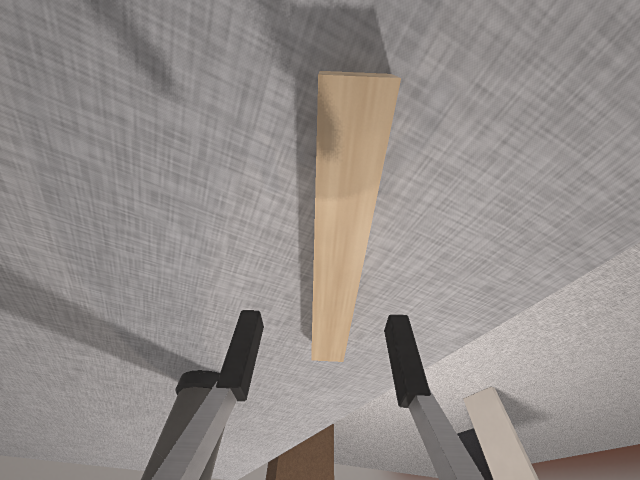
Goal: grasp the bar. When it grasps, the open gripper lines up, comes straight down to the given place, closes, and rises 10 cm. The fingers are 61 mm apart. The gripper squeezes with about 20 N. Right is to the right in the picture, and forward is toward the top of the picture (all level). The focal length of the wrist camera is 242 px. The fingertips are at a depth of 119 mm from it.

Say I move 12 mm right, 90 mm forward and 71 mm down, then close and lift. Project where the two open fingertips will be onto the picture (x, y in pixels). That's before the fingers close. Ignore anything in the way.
[290, 87] and [415, 88]

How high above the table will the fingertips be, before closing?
10 mm

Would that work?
Yes.
